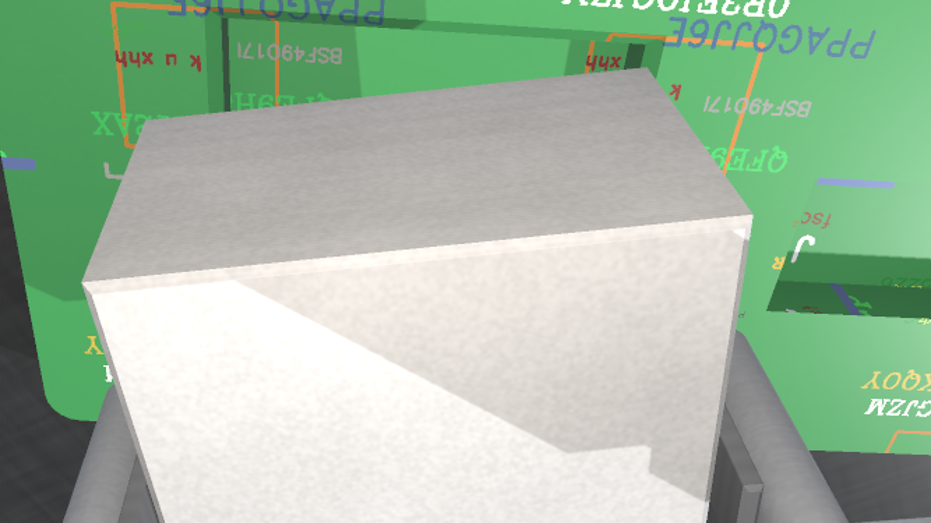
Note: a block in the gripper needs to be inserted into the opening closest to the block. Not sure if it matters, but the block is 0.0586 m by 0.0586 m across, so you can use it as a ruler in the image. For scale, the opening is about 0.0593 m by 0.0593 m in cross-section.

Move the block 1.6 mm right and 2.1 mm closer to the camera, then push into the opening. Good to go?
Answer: No. That move goes the wrong way. Roll the block 9° clockwise, as seen from its tail end. Shift the block 1.6 mm right and 2.1 mm farther from the camera. Then guide it straight in.
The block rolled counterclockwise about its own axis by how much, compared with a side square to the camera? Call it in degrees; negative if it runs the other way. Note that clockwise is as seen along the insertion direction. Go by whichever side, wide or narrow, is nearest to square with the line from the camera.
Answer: -1
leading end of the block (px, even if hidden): (412, 303)
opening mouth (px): (417, 228)
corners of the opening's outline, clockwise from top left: (219, 22), (649, 49), (569, 386), (231, 371)
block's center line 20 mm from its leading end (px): (422, 392)
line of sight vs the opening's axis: 29°
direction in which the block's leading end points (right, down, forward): [-0.04, -0.61, 0.79]
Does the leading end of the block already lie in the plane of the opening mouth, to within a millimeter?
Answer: no
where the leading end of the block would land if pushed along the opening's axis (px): (406, 217)
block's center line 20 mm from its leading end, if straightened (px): (419, 394)
